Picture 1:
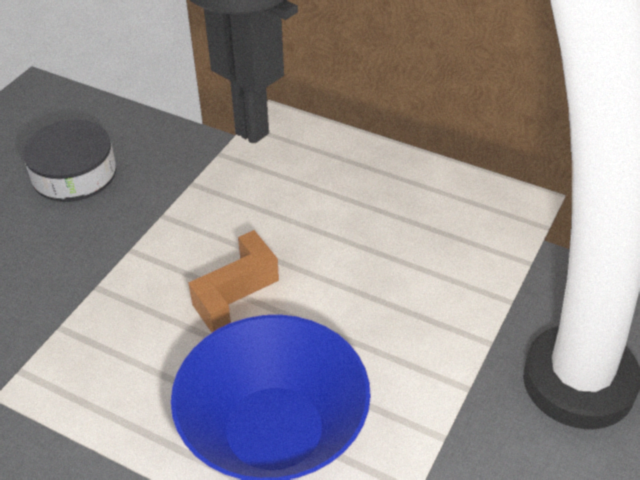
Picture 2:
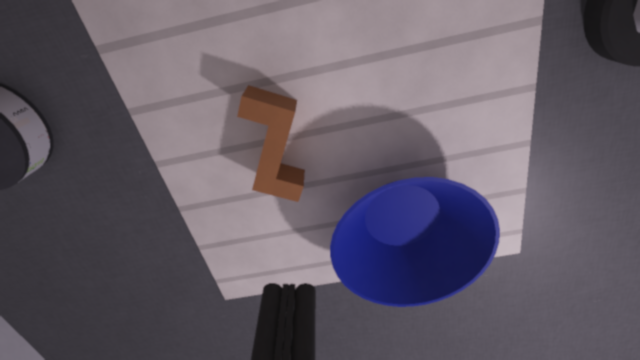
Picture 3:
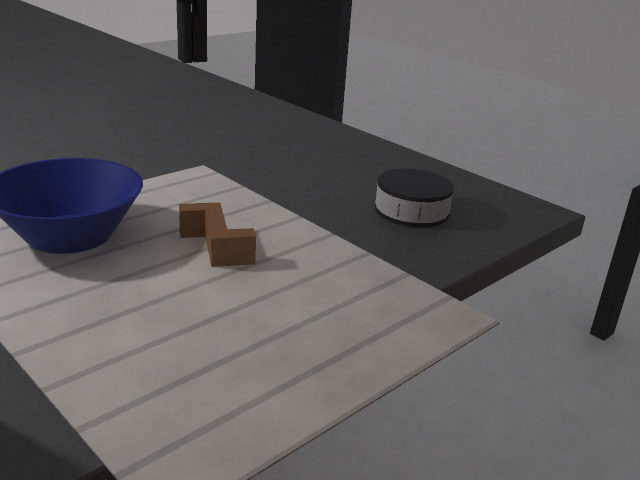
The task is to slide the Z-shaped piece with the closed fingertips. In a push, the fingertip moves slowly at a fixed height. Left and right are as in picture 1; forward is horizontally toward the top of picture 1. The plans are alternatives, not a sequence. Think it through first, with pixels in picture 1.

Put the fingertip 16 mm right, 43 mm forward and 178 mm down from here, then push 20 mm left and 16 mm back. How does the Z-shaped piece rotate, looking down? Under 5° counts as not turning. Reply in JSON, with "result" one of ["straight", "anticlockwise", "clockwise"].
Center of mass: (234, 281)
Path: (285, 255) to (262, 268)
Looking along the push, its line passes 1 mm right of the center of mass.
That leaves almost no lever to turn it.
Answer: {"result": "straight"}

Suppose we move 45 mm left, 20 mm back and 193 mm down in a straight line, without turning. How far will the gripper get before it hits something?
Path of the gripper's tip: (252, 132) to (214, 320)
Height above the table: 189 mm to -4 mm
After 165 mm, a finger hits the Z-shaped piece at (219, 293).
Answer: About 165 mm

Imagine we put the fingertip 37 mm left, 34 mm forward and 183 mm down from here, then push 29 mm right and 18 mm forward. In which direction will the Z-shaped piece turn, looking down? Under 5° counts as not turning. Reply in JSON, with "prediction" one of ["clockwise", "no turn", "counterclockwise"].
Center of mass: (234, 281)
Path: (226, 266) to (260, 251)
Looking along the push, its line passes 27 mm left of the center of mass.
Pushing on the left turns it clockwise.
Answer: {"prediction": "clockwise"}

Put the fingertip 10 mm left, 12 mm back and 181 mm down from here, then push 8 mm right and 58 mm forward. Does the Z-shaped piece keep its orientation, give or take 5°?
Center of mass: (234, 281)
Path: (253, 303) to (265, 255)
Looking along the push, its line passes 19 mm right of the center of mass.
Pushing on the right turns it counterclockwise.
Answer: No

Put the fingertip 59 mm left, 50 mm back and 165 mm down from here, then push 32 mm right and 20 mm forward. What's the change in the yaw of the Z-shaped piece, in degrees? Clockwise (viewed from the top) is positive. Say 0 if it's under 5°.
Center of mass: (234, 281)
Path: (190, 327) to (231, 308)
Looking along the push, its line passes 32 mm right of the center of mass.
Pushing on the right turns it counterclockwise.
Answer: -19

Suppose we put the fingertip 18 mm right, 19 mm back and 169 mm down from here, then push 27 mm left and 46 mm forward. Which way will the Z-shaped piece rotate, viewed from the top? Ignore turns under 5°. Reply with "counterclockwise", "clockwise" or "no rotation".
Center of mass: (234, 281)
Path: (284, 301) to (256, 262)
Looking along the push, its line passes 25 mm right of the center of mass.
Pushing on the right turns it counterclockwise.
Answer: counterclockwise

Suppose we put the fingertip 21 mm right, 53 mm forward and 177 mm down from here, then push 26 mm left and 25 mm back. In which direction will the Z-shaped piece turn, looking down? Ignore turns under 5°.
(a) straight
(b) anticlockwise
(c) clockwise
Center of mass: (234, 281)
Path: (290, 246) to (261, 266)
The line of the push goes through the center of mass.
That leaves almost no lever to turn it.
Answer: a
